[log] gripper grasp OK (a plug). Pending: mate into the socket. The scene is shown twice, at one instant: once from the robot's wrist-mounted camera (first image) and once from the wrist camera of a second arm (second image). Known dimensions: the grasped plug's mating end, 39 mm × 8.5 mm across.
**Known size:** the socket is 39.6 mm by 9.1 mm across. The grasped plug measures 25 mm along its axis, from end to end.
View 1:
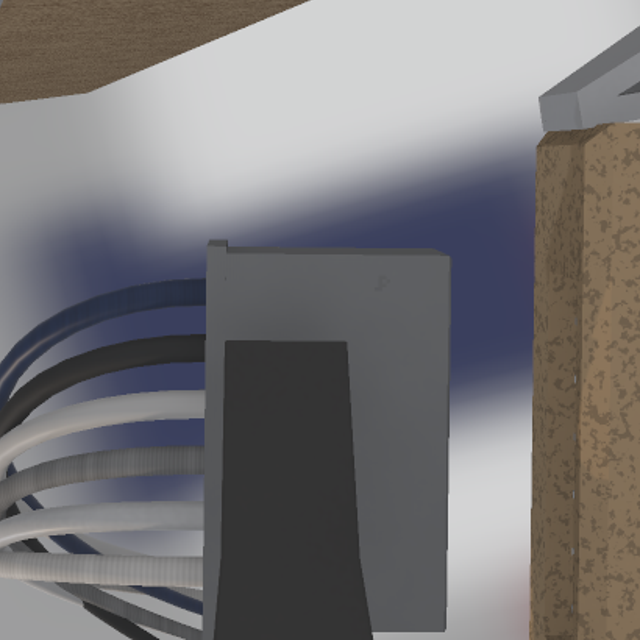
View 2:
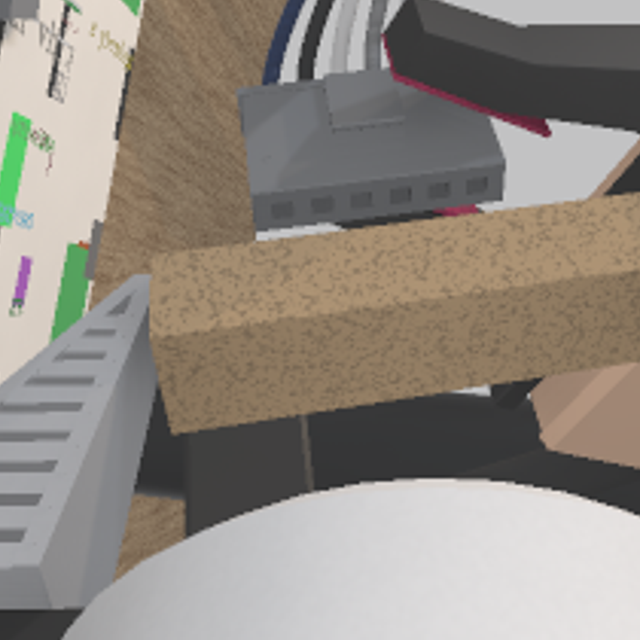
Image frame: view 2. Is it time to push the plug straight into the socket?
Not yet. Move the plug 0.17 cm right and 0.42 cm farther from the camera. Then push it straight in.
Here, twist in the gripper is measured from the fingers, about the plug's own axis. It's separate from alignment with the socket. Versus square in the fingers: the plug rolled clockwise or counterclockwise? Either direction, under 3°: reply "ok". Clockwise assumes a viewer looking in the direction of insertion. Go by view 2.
clockwise
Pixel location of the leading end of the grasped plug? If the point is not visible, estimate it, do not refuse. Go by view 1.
(441, 433)
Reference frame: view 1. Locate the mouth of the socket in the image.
(559, 466)
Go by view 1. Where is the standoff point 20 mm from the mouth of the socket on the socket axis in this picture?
(367, 465)
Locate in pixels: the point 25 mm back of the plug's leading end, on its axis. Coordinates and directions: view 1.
(208, 431)
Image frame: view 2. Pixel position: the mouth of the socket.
(409, 269)
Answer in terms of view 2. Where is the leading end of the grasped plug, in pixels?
(381, 198)
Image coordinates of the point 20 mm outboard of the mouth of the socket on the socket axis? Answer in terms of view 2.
(387, 177)
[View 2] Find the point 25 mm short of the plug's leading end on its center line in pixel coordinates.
(358, 96)
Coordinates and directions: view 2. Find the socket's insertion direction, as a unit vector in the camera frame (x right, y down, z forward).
[0.19, 0.61, -0.77]
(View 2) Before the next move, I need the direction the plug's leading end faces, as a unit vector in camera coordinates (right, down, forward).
[0.19, 0.62, -0.77]
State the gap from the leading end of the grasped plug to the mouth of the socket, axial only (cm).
1.16 cm
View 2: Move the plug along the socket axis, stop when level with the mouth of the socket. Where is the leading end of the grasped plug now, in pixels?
(393, 253)
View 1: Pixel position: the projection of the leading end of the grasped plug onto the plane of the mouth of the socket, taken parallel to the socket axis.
(548, 433)
